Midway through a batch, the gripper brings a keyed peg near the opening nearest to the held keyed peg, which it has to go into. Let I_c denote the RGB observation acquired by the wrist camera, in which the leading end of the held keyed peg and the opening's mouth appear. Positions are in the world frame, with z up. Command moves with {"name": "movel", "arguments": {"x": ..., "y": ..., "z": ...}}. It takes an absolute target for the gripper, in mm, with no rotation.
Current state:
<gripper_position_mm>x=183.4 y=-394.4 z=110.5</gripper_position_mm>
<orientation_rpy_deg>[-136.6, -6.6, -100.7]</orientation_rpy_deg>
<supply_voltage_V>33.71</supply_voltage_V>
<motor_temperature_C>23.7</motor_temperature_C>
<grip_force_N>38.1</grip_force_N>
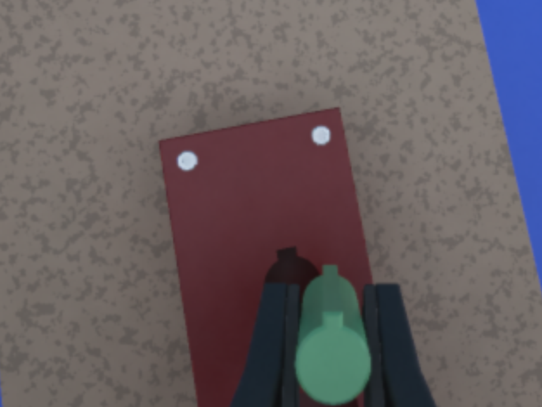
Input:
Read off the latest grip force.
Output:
38.1 N
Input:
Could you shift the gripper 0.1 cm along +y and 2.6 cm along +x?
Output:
{"name": "movel", "arguments": {"x": 209.4, "y": -393.4, "z": 110.5}}
